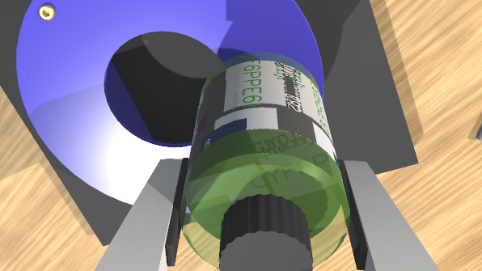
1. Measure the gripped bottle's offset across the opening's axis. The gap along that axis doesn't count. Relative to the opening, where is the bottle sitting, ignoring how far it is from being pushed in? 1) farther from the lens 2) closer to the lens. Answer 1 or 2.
2
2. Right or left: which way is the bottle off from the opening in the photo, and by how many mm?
Right, 37 mm
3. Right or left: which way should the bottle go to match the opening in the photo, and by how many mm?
Left, 37 mm
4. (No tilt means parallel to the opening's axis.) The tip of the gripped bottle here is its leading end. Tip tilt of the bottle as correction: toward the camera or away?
As correction, the tip should be tilted 3° away from the camera.
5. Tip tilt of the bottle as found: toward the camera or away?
As found, the tip is tilted 3° toward the camera.
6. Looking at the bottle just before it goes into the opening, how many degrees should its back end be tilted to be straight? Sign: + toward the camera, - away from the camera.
+3°
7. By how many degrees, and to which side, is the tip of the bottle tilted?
3° to the left
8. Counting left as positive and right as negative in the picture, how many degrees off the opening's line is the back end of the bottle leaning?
-3°
